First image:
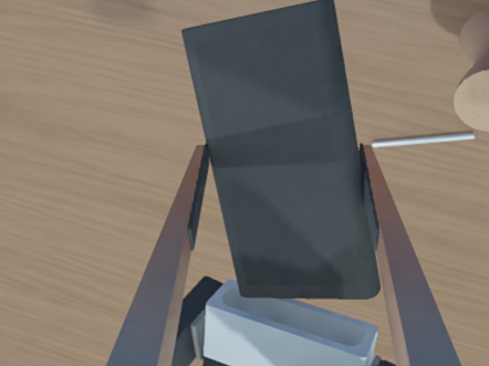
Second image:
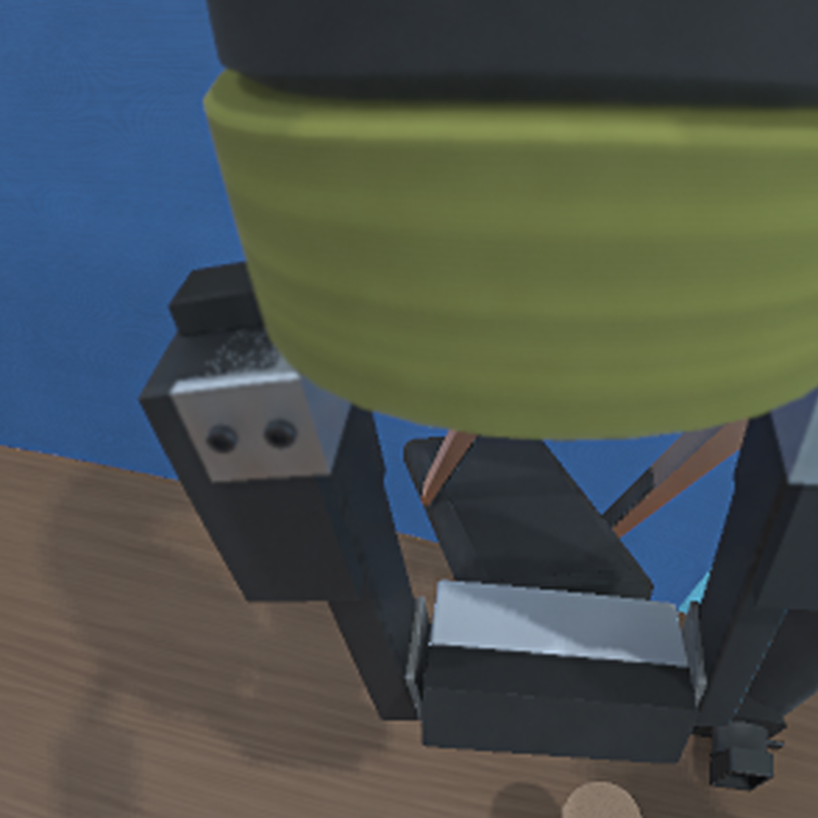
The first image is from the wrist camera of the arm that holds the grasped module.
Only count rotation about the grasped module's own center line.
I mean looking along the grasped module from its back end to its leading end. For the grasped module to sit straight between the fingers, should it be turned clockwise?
No

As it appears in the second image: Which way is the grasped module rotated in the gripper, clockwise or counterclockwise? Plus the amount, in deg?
Counterclockwise, 23 degrees

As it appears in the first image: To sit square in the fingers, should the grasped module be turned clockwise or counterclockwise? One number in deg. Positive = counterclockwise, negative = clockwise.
23

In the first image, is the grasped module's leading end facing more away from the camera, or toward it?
Away

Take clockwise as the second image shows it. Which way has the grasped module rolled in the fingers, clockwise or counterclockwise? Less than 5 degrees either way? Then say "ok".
Counterclockwise
